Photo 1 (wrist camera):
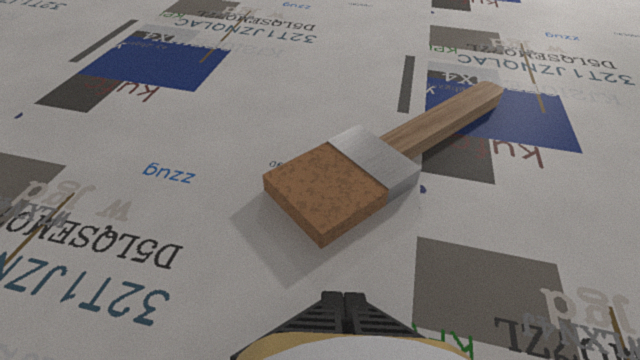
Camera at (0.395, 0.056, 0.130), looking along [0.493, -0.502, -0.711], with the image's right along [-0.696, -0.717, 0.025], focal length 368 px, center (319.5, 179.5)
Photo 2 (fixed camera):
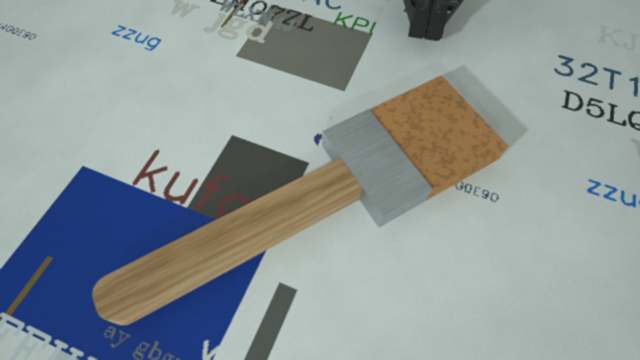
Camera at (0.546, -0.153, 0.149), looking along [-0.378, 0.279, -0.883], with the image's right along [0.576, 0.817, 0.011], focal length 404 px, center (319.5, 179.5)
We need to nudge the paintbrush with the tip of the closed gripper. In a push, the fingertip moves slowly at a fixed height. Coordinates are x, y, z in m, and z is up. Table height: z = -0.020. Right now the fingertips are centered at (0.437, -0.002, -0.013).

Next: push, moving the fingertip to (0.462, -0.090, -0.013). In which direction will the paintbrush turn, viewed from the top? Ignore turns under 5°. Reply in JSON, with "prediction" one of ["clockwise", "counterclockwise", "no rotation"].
{"prediction": "no rotation"}

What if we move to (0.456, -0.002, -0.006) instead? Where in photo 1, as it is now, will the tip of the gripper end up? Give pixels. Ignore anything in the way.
(310, 263)

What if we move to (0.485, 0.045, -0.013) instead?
(179, 296)
